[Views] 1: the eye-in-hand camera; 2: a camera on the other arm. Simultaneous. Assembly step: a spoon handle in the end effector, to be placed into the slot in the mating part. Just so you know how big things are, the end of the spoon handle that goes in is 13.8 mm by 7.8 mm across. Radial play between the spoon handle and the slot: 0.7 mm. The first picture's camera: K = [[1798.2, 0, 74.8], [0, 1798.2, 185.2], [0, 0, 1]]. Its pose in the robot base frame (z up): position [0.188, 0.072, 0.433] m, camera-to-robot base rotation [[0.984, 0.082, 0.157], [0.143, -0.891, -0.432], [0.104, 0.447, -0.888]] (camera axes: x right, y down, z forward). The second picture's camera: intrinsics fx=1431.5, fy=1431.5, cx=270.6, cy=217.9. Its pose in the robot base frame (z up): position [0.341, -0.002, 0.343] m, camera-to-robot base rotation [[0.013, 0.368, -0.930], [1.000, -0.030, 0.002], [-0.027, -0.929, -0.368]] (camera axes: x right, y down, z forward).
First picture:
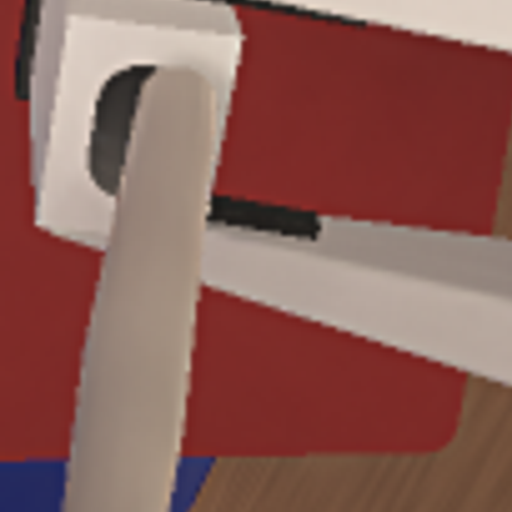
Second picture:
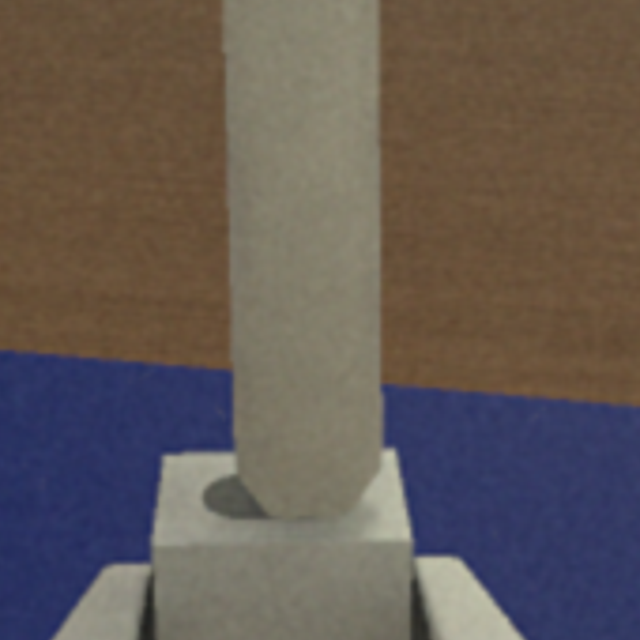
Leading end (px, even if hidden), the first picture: (177, 116)
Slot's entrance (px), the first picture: (137, 133)
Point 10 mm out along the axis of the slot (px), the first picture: (144, 175)
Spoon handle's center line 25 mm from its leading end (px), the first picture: (160, 221)
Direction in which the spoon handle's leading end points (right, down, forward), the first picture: [0.11, -0.41, 0.91]
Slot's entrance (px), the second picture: (280, 494)
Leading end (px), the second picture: (309, 508)
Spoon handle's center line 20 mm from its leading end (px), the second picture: (305, 300)
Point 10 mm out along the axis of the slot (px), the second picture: (278, 400)
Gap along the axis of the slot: 0.5 mm
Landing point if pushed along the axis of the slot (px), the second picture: (309, 513)
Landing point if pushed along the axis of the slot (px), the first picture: (177, 113)
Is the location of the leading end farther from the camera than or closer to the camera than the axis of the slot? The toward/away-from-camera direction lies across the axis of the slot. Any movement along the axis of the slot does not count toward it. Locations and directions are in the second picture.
Closer
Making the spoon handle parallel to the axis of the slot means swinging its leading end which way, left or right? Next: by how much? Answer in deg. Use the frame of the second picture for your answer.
0.1° right
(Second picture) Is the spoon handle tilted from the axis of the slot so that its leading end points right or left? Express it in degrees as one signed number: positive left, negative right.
0.1
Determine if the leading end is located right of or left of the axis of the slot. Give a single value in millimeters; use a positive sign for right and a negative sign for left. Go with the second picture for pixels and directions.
2.7
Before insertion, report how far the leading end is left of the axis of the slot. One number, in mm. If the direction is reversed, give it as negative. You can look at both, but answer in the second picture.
-2.7
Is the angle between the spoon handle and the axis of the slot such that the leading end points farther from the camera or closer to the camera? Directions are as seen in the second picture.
Closer
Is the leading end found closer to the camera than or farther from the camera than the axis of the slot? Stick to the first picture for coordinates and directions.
Closer
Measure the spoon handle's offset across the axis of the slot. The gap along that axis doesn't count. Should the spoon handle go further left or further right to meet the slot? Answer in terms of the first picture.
left
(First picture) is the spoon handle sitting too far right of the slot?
yes
